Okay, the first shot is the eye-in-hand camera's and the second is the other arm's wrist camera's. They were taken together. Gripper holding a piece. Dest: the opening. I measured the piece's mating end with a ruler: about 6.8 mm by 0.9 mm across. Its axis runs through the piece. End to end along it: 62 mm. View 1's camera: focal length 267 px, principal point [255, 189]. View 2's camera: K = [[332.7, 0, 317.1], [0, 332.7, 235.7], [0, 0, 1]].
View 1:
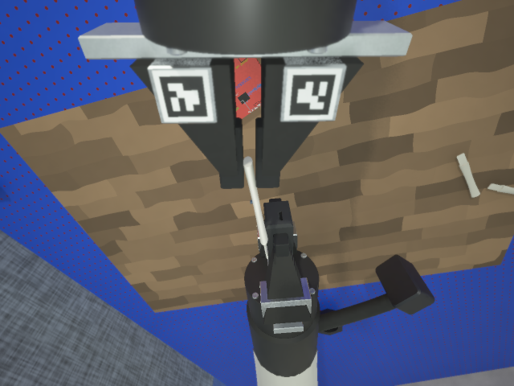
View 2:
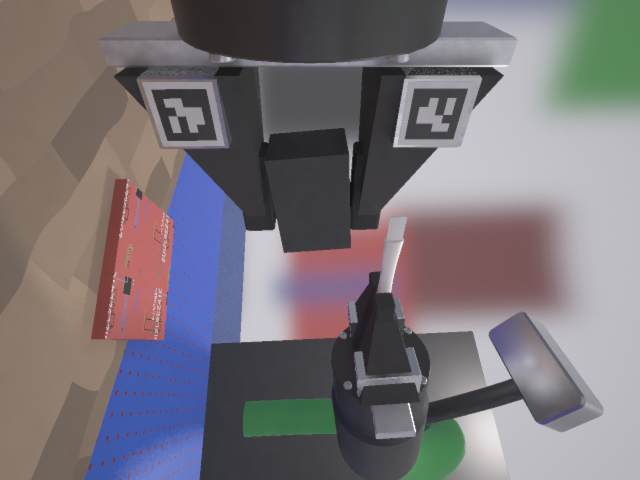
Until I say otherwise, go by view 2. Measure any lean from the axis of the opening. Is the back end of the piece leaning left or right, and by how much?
Left, 3°
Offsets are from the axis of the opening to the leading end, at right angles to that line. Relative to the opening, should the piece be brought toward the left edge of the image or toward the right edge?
It should be brought toward the left edge.
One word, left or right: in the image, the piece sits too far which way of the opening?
right
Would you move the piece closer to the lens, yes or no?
Yes
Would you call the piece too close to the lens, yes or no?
No
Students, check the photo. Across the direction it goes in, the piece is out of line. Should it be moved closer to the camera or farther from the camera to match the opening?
Closer
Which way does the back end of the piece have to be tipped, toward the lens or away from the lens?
Toward the lens
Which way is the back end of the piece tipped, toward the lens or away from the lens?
Away from the lens
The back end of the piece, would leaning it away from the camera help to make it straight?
No
